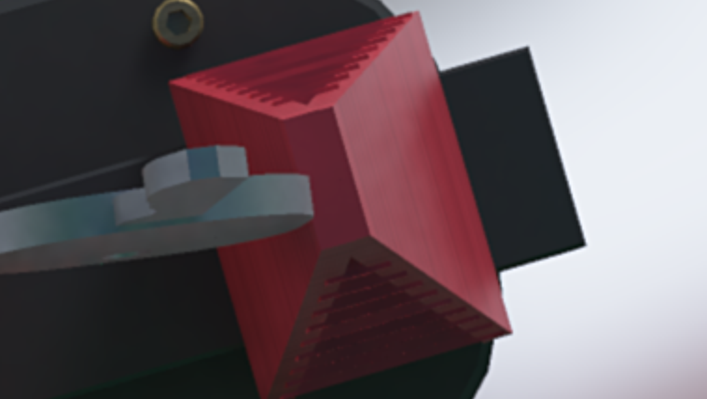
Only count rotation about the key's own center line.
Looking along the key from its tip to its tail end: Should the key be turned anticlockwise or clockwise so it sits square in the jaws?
Anticlockwise
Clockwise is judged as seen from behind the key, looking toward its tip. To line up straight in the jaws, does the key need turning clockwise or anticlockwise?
Clockwise
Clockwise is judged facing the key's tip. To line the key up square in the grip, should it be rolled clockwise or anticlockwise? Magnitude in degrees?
Anticlockwise, 9 deg
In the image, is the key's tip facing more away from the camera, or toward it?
Toward
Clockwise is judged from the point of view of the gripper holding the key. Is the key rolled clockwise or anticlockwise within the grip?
Anticlockwise
